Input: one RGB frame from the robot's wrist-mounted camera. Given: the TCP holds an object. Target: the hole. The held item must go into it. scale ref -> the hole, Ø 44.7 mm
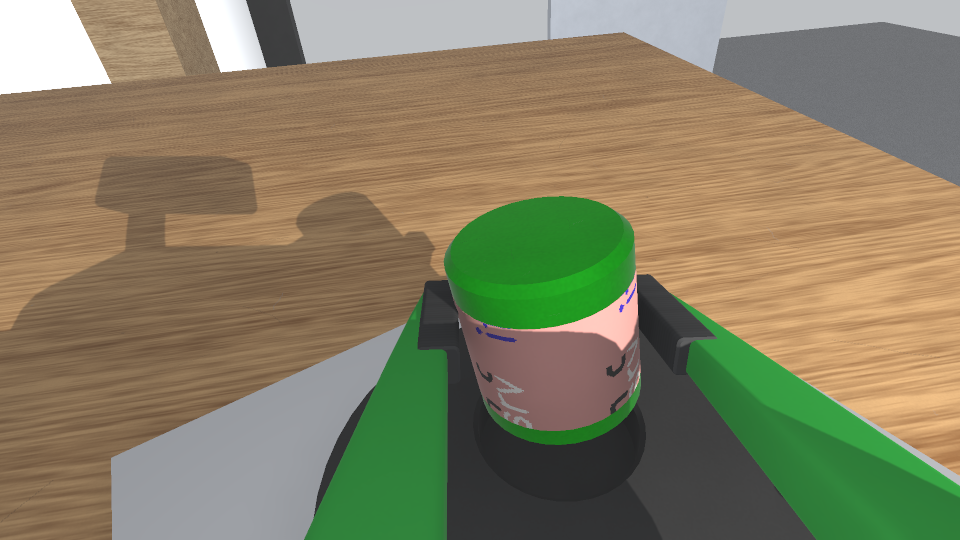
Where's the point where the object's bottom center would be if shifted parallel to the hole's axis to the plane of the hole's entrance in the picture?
(558, 412)

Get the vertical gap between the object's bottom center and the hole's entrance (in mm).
12 mm

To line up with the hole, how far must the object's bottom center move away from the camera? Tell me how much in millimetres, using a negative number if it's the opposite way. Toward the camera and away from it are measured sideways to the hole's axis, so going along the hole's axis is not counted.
-2

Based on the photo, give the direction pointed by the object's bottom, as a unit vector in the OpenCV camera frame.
[0.21, 0.83, 0.52]

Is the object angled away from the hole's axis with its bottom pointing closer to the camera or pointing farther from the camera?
closer

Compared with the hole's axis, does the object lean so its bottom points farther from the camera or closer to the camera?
closer

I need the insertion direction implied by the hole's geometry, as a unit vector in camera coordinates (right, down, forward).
[0.06, 0.81, 0.59]

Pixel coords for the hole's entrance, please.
(557, 419)

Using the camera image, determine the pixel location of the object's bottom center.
(559, 383)

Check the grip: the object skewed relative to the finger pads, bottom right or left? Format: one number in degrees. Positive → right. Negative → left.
+12

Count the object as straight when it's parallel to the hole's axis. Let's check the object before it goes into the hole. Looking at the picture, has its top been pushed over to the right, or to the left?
Left
